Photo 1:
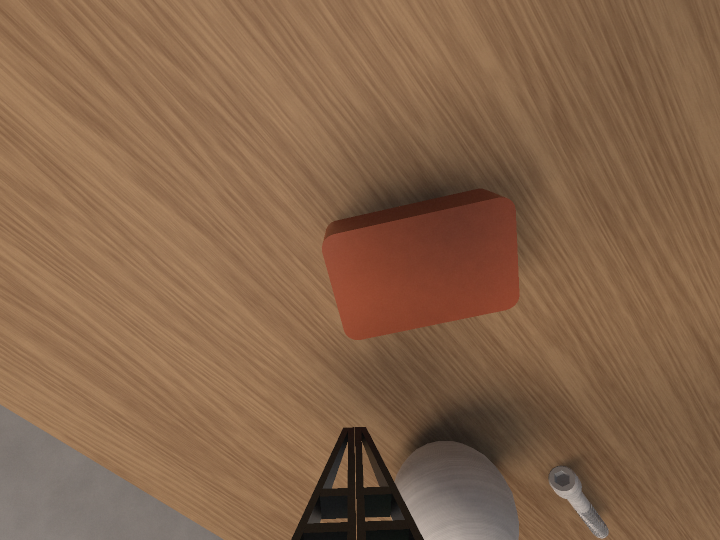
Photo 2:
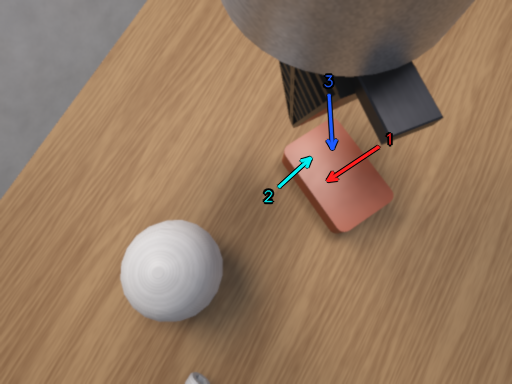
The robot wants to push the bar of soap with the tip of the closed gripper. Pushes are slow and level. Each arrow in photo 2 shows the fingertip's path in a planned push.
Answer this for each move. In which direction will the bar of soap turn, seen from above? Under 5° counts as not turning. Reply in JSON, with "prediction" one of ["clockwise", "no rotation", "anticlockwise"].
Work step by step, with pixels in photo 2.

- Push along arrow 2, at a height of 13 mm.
Center of mass: (334, 176)
Path: (279, 186) to (310, 158)
Looking along the push, its line passes 26 mm left of the center of mass.
Pushing on the left turns it clockwise.
Answer: {"prediction": "clockwise"}
